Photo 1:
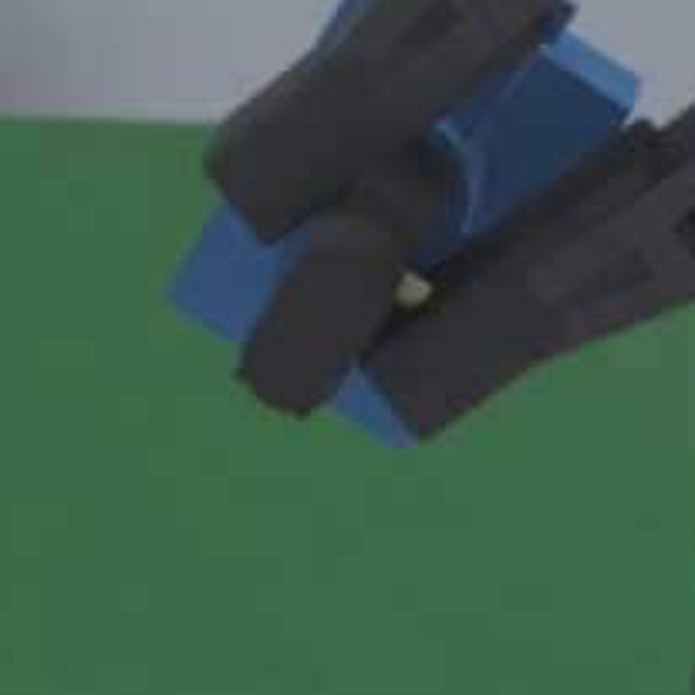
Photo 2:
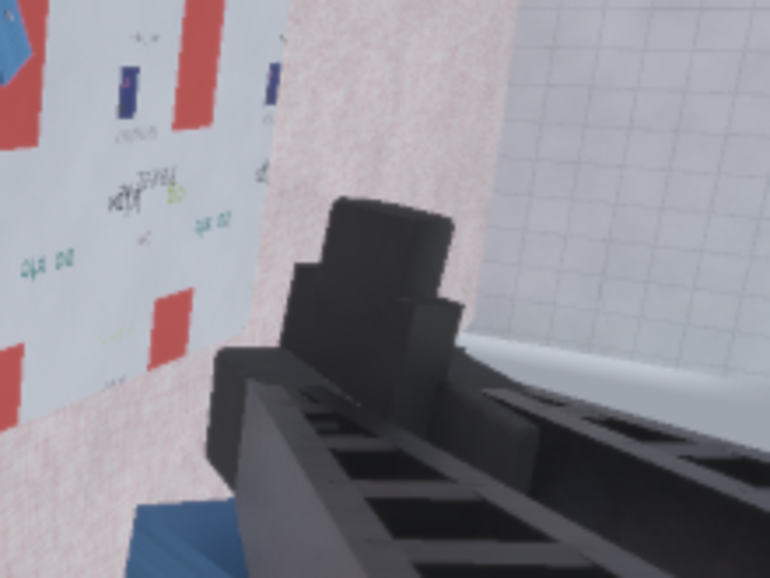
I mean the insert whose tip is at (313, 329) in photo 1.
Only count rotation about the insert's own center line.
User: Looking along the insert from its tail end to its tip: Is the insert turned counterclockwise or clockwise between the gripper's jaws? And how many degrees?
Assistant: clockwise, 20.7 degrees
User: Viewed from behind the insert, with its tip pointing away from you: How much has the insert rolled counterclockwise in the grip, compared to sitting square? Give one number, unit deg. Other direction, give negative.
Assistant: -20.7
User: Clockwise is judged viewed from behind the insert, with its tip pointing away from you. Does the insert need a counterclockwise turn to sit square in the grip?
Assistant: yes
